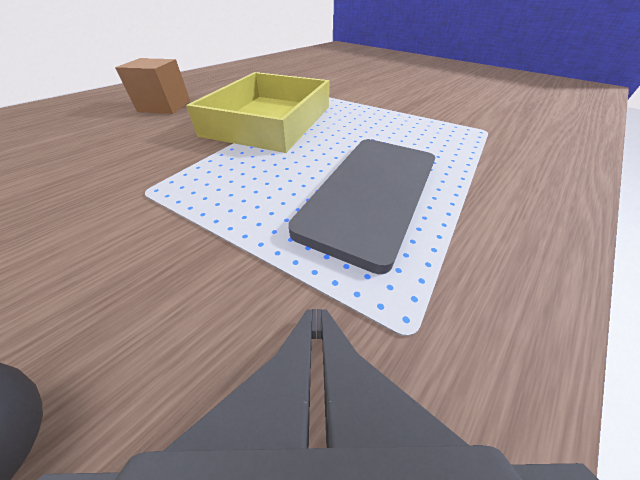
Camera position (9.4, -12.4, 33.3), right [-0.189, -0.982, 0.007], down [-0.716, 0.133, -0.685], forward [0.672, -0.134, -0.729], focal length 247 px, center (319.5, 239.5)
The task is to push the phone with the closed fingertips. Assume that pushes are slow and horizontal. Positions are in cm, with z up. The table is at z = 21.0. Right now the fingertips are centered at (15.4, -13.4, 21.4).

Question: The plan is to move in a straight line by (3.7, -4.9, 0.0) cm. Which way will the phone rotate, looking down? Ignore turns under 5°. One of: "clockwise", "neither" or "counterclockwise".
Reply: counterclockwise

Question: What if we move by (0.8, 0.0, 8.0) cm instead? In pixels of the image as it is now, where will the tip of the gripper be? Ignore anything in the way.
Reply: (311, 166)

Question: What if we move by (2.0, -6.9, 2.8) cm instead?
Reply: (437, 230)

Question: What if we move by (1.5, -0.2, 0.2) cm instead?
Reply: (315, 286)

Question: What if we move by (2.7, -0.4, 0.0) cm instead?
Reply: (315, 269)
